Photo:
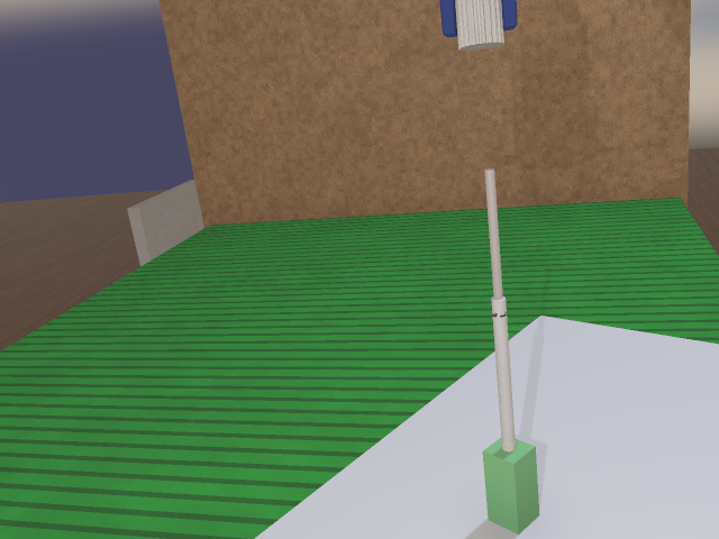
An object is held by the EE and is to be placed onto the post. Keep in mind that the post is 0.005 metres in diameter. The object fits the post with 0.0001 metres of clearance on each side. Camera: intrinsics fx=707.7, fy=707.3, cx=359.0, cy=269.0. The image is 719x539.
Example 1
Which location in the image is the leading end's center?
(481, 46)

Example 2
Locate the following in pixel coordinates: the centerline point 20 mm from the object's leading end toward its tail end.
(478, 4)

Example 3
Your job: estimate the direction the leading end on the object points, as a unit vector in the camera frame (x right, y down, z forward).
[0.10, 0.98, 0.15]

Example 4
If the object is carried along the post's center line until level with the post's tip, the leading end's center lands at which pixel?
(489, 168)

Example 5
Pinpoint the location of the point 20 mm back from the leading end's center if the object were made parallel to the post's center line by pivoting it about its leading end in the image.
(478, 3)

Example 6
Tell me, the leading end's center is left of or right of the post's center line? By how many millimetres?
Right, 0.3 mm

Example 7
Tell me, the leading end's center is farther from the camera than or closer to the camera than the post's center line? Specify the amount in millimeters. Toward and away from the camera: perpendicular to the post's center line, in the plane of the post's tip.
Can't tell exactly from this view: probably between 1.0 mm closer and 13.0 mm farther. I'd look again from closer, or from another side.

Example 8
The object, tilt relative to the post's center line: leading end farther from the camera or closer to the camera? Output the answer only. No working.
Closer

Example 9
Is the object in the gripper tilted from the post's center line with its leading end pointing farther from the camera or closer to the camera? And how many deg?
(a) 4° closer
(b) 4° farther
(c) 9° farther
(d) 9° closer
d
